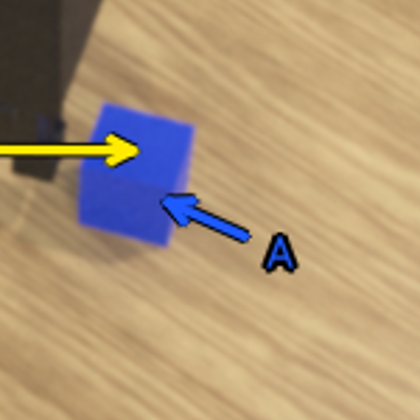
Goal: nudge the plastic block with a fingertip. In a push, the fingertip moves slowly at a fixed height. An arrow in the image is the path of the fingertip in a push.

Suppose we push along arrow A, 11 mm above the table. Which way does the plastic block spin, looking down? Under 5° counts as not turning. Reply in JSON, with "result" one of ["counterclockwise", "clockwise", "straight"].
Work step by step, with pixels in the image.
The push goes from [245, 236] to [167, 202].
In the image, it goes mostly left.
The center of mass is at [135, 175]. Projected to the push's height, it's at [134, 187].
The push's line passes through the center of mass.
Pushing left, through the center of mass, slides it with almost no turn.
Answer: {"result": "straight"}
